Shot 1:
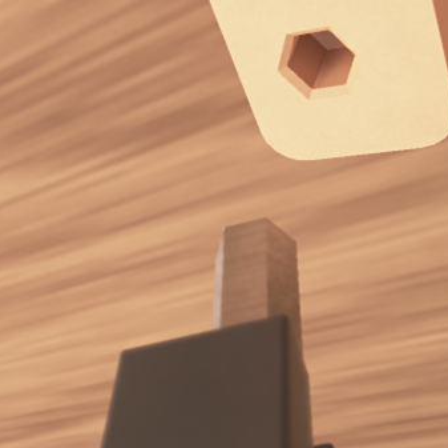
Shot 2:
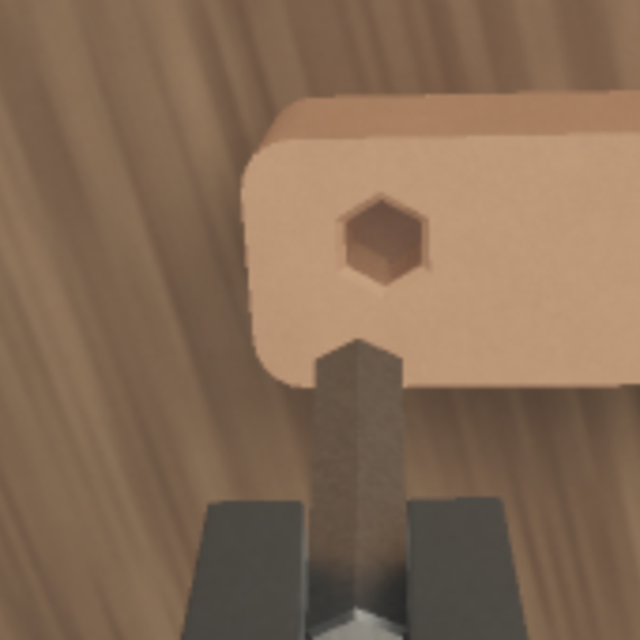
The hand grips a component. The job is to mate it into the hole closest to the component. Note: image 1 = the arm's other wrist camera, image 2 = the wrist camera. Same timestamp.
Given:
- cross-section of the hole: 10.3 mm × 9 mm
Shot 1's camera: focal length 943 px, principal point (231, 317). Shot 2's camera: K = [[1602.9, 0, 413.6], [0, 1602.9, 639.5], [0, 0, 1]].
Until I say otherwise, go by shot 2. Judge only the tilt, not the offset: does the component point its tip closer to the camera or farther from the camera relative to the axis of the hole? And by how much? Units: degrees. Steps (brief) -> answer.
Tip at (359, 374)
30 mm back along its center line: (358, 596)
If it were straight, that would be at (327, 507)
The difference has a component of 86.5 px farther from the camera
At about 10.81 px/mm, that's 86.5 / 10.81 = 8.0 mm
Its rear end leans asin(8.0 / 30) = 15° that way, so its tip points closer to the camera
Answer: Closer, 15 deg

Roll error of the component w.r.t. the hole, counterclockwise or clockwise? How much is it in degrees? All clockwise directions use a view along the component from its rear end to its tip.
Clockwise, 2 deg

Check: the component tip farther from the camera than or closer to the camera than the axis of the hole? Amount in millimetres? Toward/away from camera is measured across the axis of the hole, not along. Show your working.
Shot 2: tip at (359, 374), hole at (382, 246)
Shot 1: tip at (255, 248), hole at (318, 64)
Let g be the gap along the axis, d the offset away from shot 2's camera, and s the offset to the right in shot 2
s ≈ 0.9 mm
In shot 2 it looks 12.3 mm out along the axis: 0.29 g + 0.96 d - 0.01 s = 12.3
In shot 1 it looks 21.3 mm out along the axis: 0.58 g - 0.26 d - 0.77 s = 21.3
Solving: g = 38.5 mm, d = 1.2 mm
Answer: Farther, 1.2 mm

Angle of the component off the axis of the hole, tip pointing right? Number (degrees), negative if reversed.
-8

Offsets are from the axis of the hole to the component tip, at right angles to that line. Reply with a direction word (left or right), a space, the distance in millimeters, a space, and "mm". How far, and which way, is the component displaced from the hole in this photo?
right 0.9 mm

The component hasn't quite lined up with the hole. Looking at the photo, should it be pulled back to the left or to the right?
It should be pulled back to the left.
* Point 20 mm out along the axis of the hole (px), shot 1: (284, 152)
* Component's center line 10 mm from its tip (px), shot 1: (255, 303)
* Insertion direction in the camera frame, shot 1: [0.28, -0.73, 0.63]
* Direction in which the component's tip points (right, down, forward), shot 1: [0.02, -0.64, 0.77]
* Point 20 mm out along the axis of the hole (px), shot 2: (368, 300)
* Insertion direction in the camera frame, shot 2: [0.06, -0.50, 0.87]
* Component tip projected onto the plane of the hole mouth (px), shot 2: (387, 258)
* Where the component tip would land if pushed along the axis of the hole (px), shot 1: (327, 59)

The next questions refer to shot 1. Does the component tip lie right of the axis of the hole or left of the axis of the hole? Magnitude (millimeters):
Right, 0.9 mm

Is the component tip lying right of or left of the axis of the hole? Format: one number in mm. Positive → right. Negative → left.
0.9

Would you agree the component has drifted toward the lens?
Yes

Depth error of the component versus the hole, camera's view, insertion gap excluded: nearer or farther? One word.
nearer

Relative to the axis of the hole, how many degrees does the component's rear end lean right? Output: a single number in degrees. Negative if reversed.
12

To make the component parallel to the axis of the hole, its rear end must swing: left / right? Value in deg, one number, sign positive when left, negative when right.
12
